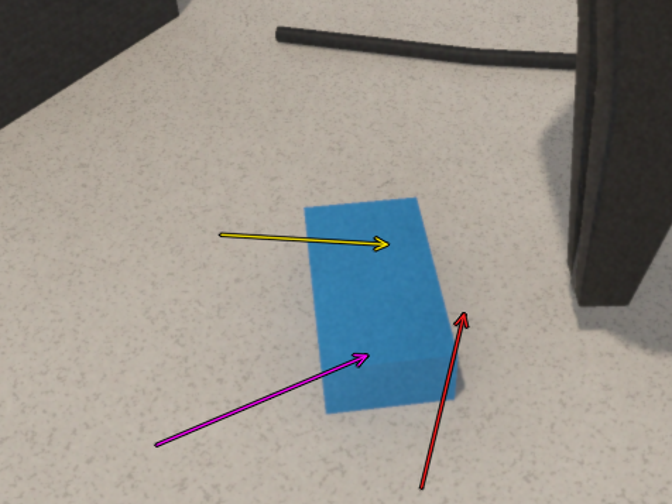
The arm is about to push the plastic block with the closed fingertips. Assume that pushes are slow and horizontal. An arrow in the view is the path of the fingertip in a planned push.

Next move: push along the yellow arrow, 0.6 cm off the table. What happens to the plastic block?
It slides, and turns clockwise by about 40° (seen from above).
